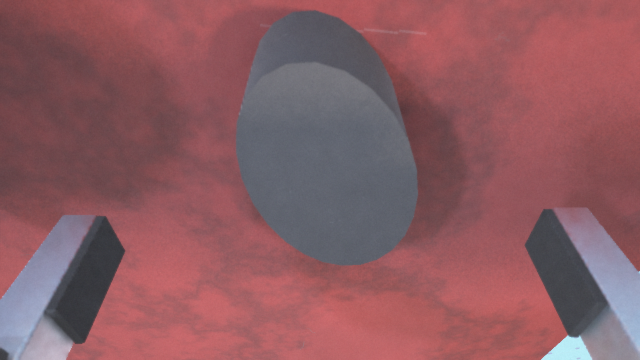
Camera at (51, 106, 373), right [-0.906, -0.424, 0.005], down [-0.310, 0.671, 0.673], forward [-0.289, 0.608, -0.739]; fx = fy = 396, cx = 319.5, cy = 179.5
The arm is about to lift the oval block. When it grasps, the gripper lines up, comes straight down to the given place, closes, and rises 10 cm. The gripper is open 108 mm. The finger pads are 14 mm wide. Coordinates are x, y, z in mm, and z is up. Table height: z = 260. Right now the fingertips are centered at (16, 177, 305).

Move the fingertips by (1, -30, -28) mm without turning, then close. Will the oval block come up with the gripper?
Yes.

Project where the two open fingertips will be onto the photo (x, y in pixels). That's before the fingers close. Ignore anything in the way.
(166, 83) and (572, 76)

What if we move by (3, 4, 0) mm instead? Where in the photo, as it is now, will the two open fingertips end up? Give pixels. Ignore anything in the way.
(102, 238) and (512, 232)

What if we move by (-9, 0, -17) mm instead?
(170, 196) and (532, 191)
